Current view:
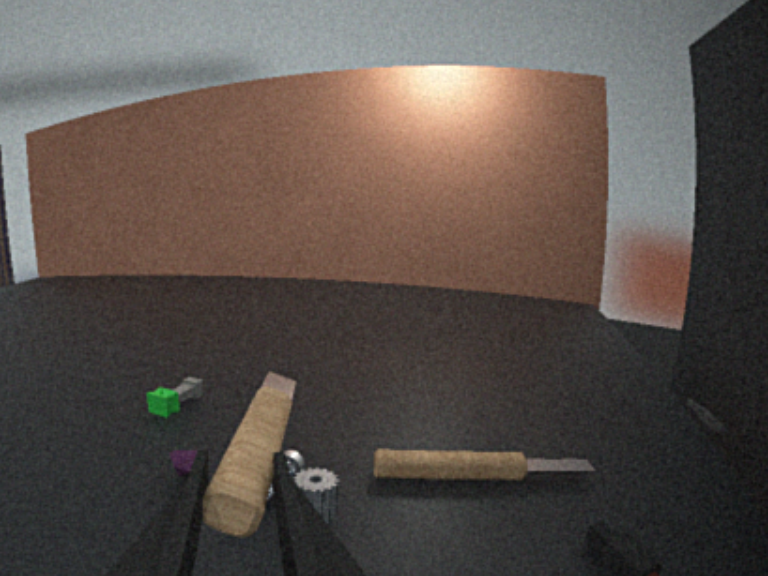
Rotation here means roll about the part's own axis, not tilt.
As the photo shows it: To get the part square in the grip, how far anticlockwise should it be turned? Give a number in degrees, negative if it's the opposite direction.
+17.9
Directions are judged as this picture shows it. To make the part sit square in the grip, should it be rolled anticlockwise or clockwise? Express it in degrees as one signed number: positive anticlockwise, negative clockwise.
+17.9
